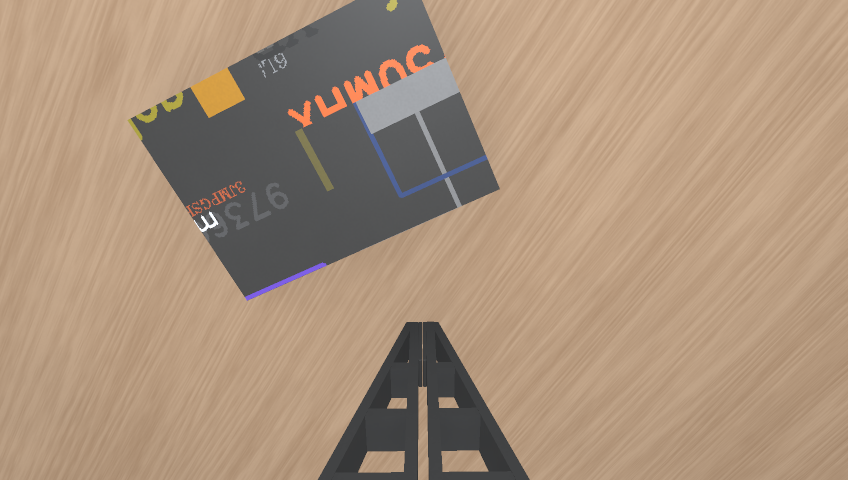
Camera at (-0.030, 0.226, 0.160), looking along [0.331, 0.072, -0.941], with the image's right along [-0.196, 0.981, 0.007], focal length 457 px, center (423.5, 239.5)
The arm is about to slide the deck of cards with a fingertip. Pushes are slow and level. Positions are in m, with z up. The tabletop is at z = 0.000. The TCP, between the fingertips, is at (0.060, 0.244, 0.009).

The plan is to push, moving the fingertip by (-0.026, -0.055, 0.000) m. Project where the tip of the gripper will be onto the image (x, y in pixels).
(284, 245)

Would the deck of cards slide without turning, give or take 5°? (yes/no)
no

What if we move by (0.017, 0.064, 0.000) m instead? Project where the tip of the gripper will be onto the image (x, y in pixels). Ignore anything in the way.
(569, 396)

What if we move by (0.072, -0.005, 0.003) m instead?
(378, 479)

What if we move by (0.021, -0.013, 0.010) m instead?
(377, 391)
